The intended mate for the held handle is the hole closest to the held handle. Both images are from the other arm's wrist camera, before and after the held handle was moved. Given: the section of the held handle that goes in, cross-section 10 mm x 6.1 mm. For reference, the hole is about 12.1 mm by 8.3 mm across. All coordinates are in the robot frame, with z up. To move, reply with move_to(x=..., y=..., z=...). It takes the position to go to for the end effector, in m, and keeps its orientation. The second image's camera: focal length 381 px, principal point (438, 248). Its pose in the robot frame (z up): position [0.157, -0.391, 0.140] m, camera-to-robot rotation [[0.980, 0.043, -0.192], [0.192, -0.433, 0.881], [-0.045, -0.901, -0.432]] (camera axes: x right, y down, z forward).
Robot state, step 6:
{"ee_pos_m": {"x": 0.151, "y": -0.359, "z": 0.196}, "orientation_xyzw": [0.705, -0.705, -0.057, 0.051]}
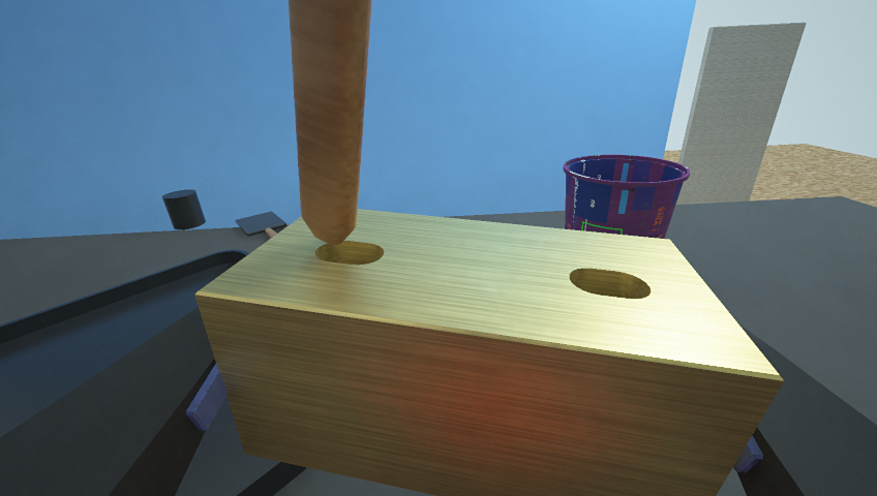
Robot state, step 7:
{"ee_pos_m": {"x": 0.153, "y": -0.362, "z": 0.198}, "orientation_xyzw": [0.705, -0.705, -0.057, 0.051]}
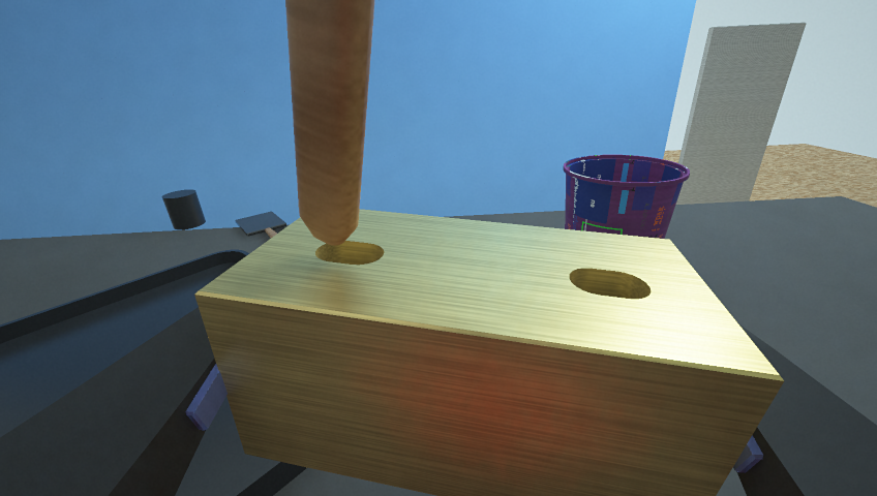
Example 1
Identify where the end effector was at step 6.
{"x": 0.151, "y": -0.359, "z": 0.196}
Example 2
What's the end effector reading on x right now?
0.153
